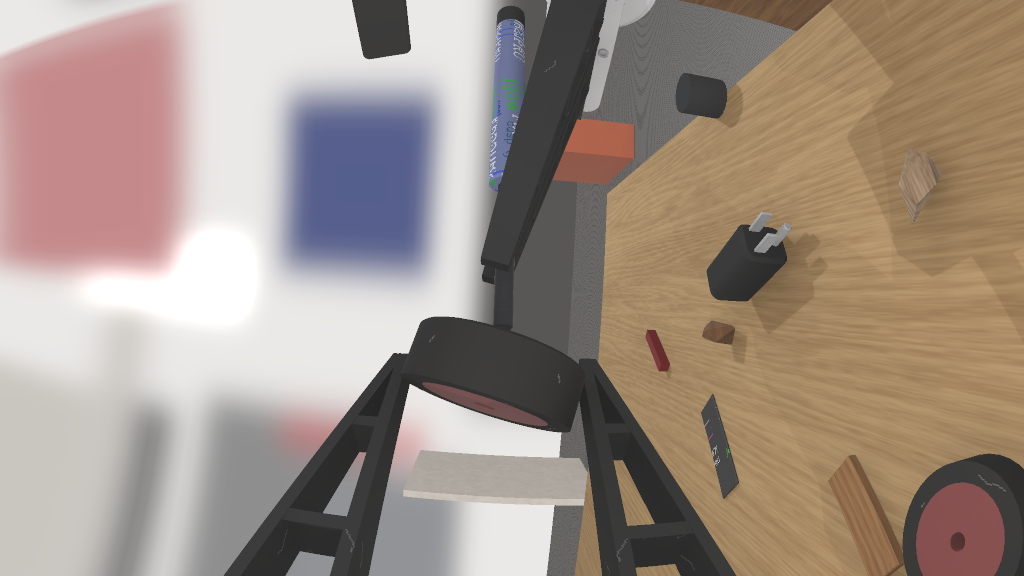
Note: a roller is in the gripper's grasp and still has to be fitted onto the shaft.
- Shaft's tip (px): [503, 329]
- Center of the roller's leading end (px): [502, 351]
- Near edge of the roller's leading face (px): [502, 327]
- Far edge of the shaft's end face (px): [502, 331]
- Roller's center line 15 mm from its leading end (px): [485, 402]
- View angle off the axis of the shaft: 73°
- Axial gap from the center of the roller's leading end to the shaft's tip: 6.7 mm
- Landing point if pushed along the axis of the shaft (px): [502, 329]
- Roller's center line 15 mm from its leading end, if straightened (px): [500, 405]
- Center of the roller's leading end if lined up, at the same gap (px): [502, 352]
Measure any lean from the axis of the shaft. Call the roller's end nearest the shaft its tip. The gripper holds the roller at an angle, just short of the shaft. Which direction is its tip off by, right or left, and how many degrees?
Right, 16 degrees
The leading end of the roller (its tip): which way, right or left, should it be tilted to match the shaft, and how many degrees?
Left, 16°
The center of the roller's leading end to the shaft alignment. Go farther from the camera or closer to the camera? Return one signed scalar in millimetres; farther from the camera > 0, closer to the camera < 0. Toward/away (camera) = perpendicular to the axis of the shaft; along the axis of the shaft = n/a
0.1
